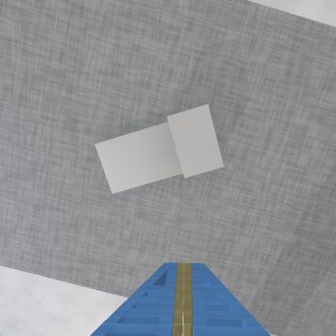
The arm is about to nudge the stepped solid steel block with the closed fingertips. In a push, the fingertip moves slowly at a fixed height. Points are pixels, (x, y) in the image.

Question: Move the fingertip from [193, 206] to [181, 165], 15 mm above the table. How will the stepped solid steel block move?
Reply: It slides along with almost no turn.
